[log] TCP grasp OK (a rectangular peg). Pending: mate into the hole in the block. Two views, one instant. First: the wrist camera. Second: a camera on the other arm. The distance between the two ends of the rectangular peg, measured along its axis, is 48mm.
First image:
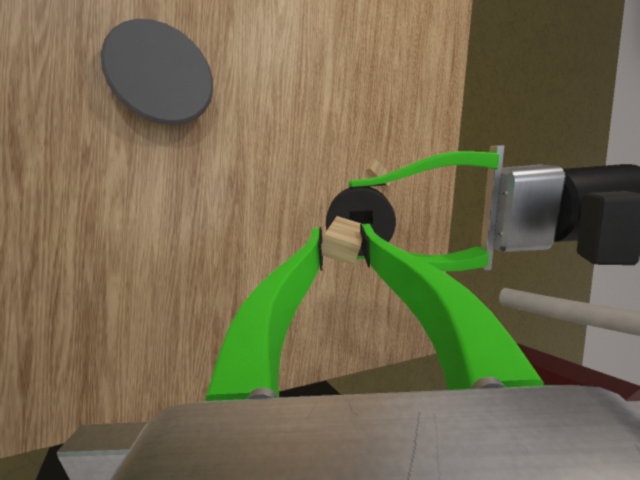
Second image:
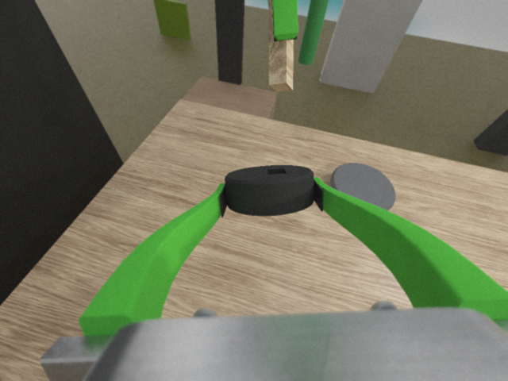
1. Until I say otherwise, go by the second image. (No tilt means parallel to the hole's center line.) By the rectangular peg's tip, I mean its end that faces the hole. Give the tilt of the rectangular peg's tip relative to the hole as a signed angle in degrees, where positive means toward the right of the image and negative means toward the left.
-2°
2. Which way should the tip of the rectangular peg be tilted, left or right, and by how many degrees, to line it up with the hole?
Right, 2 degrees
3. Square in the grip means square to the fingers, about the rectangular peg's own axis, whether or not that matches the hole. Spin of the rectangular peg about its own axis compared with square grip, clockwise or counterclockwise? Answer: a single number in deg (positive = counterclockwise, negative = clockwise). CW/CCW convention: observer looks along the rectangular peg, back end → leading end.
-20
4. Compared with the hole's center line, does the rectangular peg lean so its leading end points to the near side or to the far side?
near side
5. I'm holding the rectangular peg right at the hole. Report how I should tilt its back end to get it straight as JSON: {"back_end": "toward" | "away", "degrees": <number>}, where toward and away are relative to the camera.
{"back_end": "toward", "degrees": 4}
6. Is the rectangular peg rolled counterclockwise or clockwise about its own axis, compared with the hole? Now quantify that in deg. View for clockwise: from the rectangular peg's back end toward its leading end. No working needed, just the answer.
20° clockwise
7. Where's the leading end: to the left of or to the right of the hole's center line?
right
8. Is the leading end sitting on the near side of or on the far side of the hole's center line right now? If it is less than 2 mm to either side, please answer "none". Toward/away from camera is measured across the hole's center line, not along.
far side
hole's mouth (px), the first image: [361, 217]
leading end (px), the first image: [348, 228]
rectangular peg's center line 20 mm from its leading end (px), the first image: [344, 235]
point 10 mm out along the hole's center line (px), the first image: [361, 220]
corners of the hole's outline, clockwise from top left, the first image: [349, 211], [372, 210], [372, 223], [349, 225]
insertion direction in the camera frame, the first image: [0.11, -0.31, 0.94]
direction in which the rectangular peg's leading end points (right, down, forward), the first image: [0.18, -0.27, 0.95]
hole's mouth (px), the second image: [276, 171]
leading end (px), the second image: [281, 87]
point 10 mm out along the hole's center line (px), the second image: [275, 156]
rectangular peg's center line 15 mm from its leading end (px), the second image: [281, 62]
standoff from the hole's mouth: 53.5 mm
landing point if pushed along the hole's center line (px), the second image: [284, 168]
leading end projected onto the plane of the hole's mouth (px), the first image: [348, 210]
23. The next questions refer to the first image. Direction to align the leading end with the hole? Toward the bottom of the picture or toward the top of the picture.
down
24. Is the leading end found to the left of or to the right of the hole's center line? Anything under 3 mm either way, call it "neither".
left
